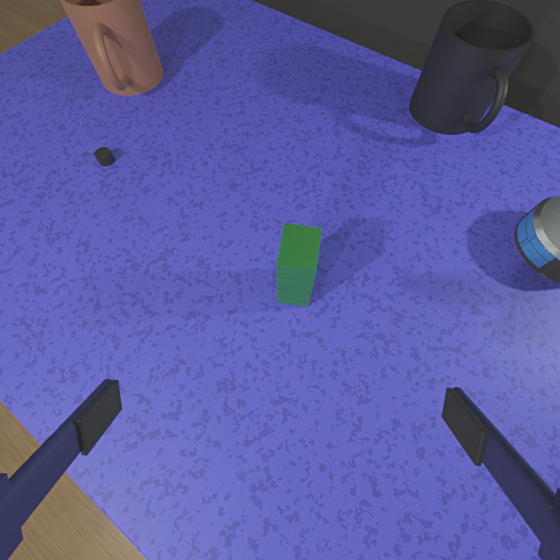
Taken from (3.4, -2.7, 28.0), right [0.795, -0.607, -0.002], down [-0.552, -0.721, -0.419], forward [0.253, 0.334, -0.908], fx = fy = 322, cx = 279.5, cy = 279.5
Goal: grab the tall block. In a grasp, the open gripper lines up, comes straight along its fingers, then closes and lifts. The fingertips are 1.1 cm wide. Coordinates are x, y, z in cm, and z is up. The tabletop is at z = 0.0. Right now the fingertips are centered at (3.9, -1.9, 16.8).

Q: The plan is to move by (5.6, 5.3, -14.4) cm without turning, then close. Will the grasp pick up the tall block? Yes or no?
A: No
